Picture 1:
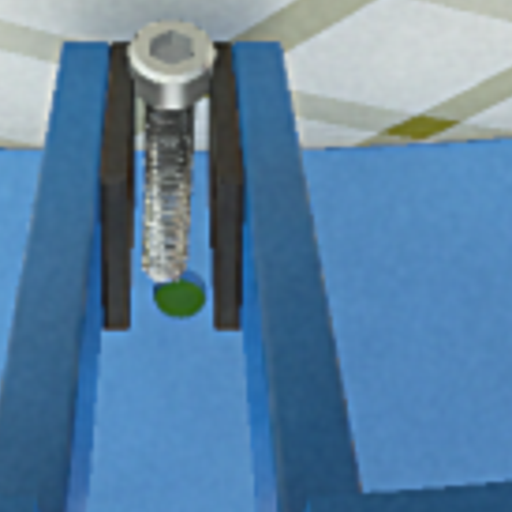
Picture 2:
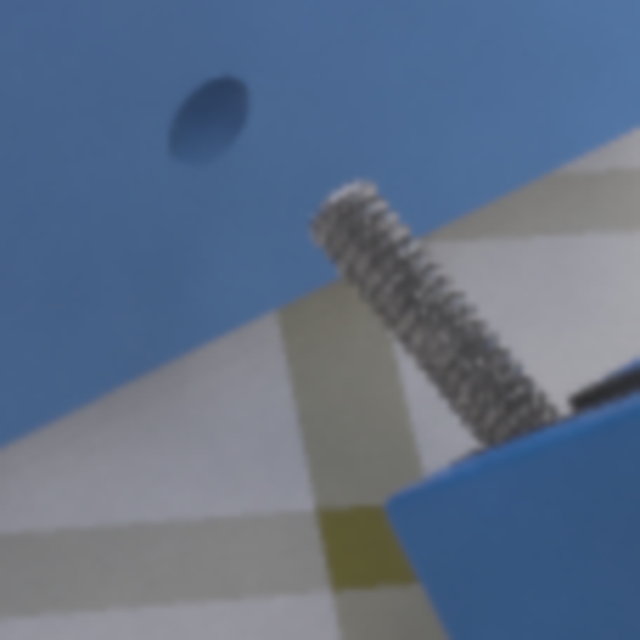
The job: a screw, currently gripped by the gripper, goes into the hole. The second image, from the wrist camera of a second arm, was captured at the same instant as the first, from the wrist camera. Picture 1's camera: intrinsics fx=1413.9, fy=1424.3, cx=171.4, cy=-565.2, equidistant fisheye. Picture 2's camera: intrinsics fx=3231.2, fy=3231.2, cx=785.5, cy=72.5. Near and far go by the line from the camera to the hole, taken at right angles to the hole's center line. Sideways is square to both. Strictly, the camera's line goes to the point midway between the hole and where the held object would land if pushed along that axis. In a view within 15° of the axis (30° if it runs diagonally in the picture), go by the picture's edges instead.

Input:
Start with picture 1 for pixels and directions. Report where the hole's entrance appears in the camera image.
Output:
(180, 293)
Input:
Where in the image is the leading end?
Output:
(165, 265)
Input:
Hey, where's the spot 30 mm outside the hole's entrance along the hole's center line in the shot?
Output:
(181, 202)
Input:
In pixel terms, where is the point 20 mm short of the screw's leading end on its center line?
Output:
(169, 131)
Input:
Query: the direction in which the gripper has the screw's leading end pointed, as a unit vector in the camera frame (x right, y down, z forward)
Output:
[-0.02, 0.91, 0.41]
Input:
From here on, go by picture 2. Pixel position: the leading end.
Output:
(339, 207)
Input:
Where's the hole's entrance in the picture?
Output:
(209, 122)
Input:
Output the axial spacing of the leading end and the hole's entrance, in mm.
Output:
8
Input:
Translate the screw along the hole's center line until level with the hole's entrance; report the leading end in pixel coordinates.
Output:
(230, 124)
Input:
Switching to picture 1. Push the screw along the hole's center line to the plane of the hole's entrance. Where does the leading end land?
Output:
(165, 286)
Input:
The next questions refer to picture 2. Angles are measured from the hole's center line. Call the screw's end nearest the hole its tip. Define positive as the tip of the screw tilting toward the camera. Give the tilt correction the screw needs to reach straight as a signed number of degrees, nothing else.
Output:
-13
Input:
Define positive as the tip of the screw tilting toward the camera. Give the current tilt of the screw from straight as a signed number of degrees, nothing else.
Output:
13
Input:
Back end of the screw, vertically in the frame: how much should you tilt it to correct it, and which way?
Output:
12°, up
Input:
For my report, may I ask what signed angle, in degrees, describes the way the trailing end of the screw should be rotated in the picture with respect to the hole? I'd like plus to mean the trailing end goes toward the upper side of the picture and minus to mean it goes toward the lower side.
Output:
+12°
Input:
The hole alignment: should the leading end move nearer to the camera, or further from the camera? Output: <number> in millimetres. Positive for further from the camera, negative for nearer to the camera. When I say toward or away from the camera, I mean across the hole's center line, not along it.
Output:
-1
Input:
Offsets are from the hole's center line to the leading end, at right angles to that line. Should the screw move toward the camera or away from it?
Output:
toward
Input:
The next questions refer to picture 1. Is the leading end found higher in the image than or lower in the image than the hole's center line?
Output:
higher
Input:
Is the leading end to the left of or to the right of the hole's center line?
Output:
left
